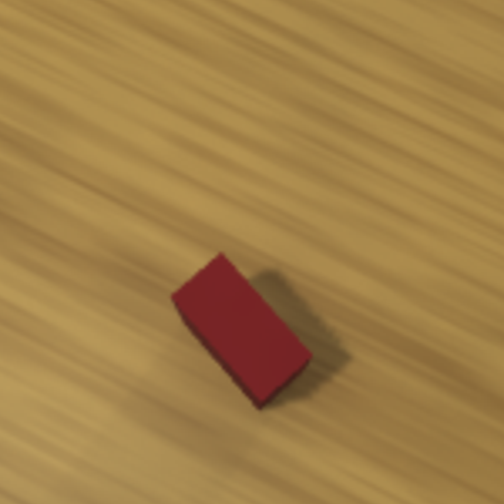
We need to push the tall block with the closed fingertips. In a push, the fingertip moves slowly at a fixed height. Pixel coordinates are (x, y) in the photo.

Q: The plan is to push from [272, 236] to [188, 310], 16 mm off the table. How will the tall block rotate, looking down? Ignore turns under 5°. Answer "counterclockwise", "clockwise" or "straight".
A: counterclockwise
